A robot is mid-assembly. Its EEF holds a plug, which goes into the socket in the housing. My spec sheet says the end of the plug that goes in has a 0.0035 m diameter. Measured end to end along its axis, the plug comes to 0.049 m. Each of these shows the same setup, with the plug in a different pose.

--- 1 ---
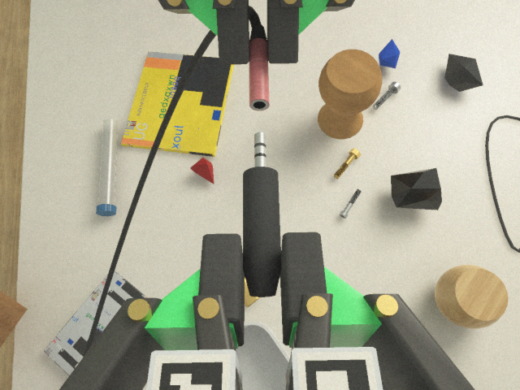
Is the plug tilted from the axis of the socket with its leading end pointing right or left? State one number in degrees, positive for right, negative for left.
0

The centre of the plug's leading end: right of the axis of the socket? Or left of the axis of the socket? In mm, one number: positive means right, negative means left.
0

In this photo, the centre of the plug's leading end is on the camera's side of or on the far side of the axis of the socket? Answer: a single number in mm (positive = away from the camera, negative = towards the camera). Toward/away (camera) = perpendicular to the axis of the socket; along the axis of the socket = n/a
0

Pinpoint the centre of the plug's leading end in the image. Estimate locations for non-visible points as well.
[259, 133]

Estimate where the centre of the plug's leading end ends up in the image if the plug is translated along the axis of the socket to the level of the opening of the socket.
[259, 105]

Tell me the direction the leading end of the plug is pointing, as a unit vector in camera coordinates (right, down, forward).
[-0.02, -0.92, 0.39]

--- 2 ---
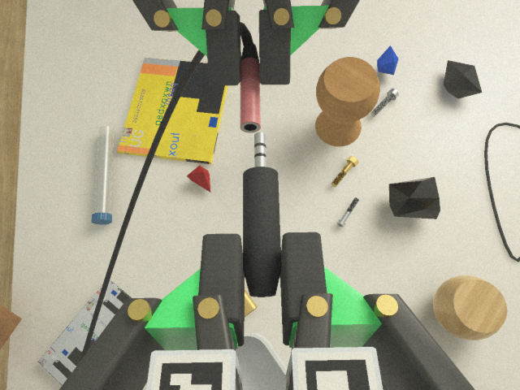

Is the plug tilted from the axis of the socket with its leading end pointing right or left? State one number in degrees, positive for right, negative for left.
0

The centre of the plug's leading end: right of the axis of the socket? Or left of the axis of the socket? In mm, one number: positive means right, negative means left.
3

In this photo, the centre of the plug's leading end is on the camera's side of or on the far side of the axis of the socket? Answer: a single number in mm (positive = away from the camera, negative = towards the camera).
0

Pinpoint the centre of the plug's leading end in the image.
[259, 133]

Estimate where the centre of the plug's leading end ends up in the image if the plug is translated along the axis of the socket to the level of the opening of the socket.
[259, 127]

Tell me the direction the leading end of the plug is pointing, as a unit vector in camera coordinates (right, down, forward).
[-0.02, -0.92, 0.39]

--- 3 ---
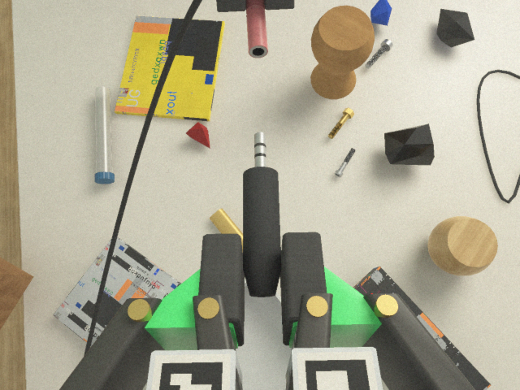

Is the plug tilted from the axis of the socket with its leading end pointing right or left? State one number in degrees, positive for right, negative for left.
2

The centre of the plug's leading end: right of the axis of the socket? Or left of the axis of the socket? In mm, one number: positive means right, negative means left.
-1

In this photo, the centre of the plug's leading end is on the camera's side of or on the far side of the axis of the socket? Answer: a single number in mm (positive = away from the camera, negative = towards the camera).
2

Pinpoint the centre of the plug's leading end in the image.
[259, 133]

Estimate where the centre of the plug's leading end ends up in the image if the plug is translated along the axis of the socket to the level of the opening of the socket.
[255, 55]

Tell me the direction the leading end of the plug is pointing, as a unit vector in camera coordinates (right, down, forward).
[-0.02, -0.92, 0.39]

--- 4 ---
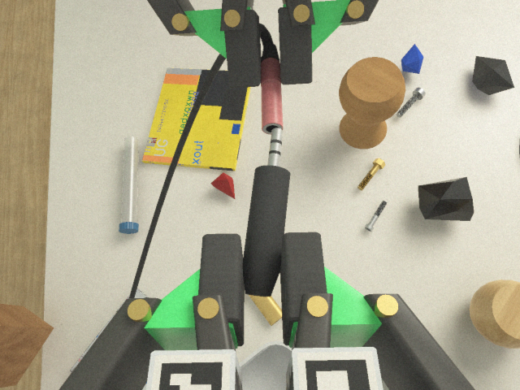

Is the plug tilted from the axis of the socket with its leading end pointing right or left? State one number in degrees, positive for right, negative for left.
8

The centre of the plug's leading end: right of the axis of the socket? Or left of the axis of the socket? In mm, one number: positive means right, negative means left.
2

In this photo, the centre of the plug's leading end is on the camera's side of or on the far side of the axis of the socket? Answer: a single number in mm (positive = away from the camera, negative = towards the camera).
0

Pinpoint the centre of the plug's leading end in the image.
[277, 129]

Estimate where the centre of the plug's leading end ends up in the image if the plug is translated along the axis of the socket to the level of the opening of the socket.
[277, 128]

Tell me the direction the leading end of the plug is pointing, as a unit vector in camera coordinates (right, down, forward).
[0.12, -0.94, 0.32]

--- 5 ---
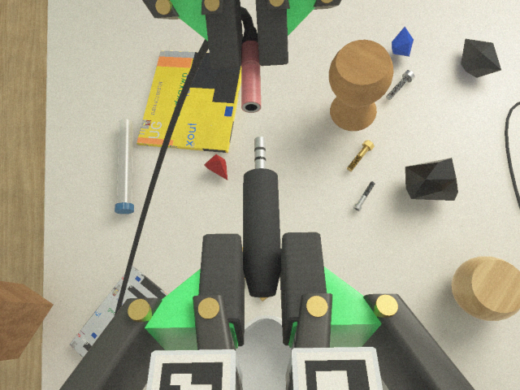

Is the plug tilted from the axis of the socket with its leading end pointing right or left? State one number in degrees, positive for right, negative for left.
0

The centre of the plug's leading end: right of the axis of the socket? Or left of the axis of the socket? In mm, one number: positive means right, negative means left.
3

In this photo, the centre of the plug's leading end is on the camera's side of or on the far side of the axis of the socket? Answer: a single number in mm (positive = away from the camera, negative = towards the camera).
1

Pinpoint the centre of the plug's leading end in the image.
[259, 138]

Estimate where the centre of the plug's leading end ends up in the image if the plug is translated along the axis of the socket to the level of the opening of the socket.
[259, 108]

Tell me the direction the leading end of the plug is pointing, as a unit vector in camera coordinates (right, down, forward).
[-0.02, -0.89, 0.45]

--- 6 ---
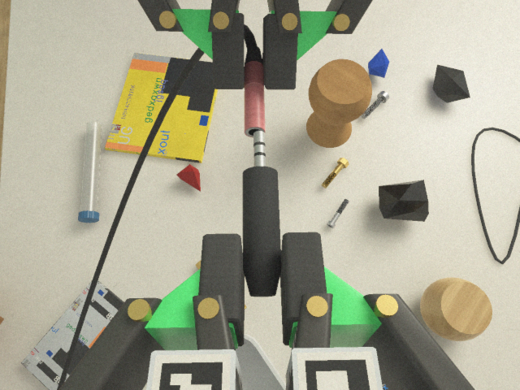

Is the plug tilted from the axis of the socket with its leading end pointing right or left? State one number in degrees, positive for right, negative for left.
0

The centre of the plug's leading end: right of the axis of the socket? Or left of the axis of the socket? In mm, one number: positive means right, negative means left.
1

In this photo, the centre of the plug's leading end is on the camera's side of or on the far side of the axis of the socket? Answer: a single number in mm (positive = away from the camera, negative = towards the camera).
0

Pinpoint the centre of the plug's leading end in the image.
[259, 132]

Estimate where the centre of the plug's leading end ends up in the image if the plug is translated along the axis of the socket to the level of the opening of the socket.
[259, 131]

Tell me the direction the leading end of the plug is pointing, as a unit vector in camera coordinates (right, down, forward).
[-0.02, -0.93, 0.37]
